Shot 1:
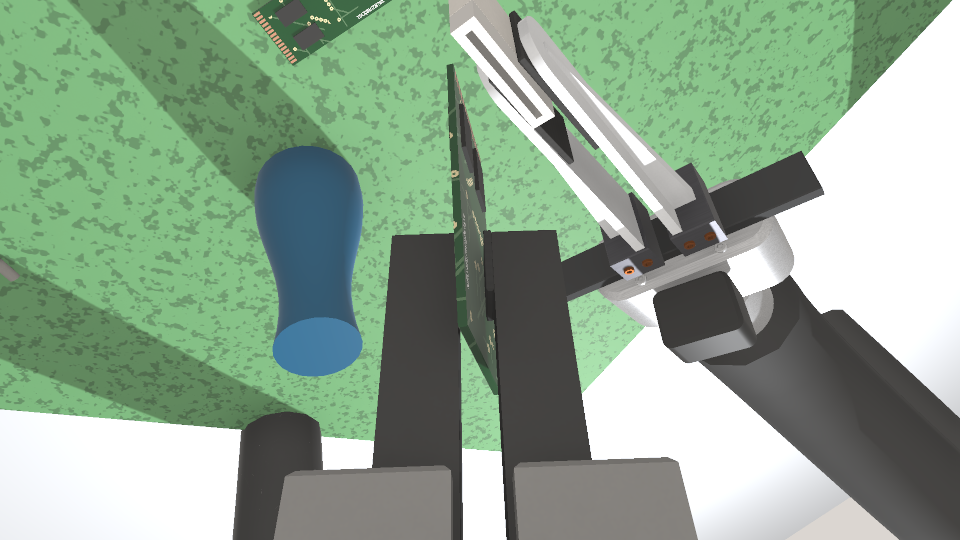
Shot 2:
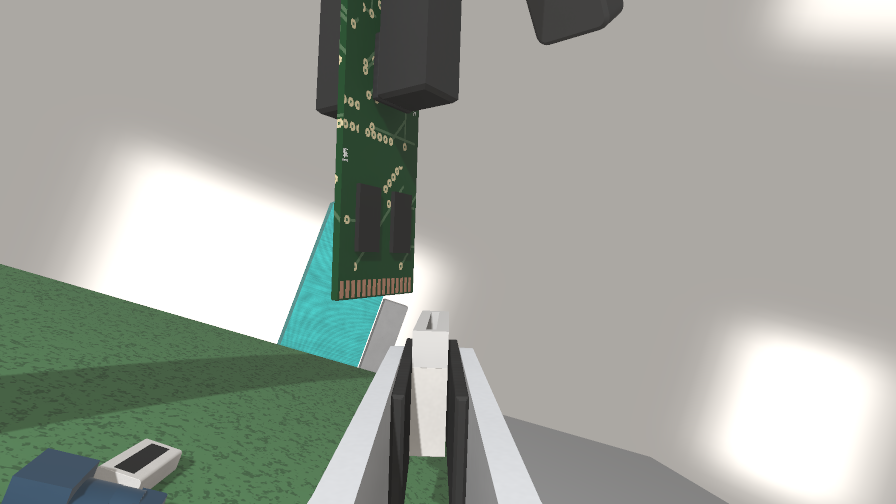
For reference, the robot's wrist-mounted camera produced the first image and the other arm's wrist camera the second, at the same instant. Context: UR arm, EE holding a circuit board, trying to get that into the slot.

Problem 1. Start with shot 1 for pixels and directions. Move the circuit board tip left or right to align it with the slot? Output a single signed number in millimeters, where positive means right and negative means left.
+12
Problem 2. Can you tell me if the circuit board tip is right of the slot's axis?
no
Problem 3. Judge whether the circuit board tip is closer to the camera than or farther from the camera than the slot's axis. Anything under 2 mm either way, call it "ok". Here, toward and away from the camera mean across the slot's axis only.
farther
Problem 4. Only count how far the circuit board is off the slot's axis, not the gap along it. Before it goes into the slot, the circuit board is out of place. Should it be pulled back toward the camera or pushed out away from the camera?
Pulled back
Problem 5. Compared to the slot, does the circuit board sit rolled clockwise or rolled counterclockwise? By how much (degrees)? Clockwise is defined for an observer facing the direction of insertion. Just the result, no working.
25 degrees clockwise
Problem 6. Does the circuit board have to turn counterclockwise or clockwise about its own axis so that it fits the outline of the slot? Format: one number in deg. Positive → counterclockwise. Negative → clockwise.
+25
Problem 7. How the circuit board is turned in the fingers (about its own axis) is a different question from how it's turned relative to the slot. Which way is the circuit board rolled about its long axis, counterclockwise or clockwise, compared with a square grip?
counterclockwise
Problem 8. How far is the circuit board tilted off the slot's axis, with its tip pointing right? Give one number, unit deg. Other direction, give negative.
0
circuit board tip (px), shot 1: (465, 115)
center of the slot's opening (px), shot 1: (506, 78)
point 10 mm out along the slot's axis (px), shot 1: (510, 103)
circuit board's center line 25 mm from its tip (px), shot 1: (470, 186)
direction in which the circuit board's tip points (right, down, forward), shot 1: [-0.06, -0.82, 0.57]
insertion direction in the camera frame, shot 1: [-0.06, -0.82, 0.57]
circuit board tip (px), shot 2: (376, 296)
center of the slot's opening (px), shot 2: (433, 319)
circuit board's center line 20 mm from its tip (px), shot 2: (379, 208)
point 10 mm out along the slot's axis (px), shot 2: (435, 275)
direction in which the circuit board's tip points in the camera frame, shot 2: [-0.03, 1.00, 0.00]
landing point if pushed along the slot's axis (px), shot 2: (375, 317)
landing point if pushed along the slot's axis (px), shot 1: (464, 103)
